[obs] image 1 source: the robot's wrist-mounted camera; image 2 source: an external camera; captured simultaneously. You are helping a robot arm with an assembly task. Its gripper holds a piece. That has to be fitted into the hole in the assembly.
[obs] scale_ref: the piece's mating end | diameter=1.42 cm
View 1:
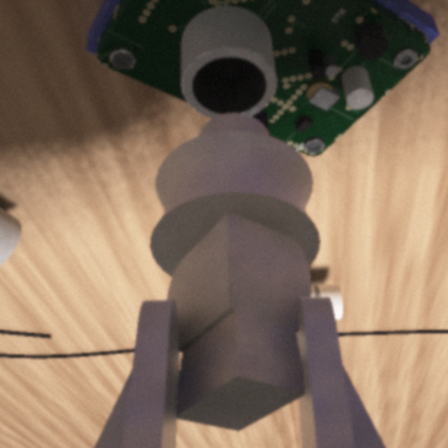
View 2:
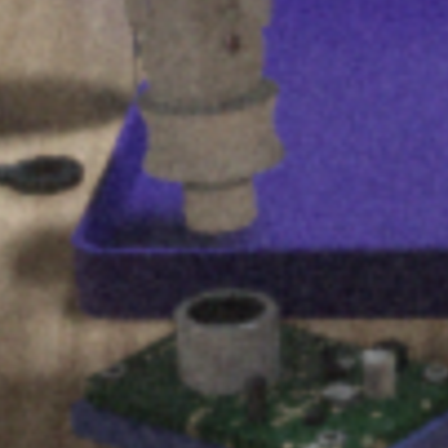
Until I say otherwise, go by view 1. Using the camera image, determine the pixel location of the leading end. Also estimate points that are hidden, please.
(234, 139)
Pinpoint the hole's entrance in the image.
(229, 87)
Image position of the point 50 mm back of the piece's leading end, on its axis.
(237, 378)
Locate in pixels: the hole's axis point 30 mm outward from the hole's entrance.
(236, 195)
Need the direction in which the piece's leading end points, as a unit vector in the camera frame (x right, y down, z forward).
[-0.03, -0.80, 0.60]
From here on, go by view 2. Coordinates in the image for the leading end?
(221, 220)
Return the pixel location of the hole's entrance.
(226, 310)
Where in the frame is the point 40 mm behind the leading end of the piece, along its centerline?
(200, 27)
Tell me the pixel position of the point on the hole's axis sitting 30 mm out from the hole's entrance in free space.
(215, 172)
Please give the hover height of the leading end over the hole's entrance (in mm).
18 mm
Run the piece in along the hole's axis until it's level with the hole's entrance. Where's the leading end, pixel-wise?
(228, 303)
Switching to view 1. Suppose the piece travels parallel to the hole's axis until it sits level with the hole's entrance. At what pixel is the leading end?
(229, 76)
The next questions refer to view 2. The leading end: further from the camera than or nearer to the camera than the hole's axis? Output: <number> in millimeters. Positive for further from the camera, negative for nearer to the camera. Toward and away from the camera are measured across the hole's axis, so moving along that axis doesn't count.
+3
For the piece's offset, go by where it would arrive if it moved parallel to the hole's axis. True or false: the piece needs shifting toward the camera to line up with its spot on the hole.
True
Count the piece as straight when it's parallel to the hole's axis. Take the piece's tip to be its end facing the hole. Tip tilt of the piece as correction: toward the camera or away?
As correction, the tip should be tilted 3° away from the camera.
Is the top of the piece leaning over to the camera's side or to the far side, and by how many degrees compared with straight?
To the far side, 3 degrees.
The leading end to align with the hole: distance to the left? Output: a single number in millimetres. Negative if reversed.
+1
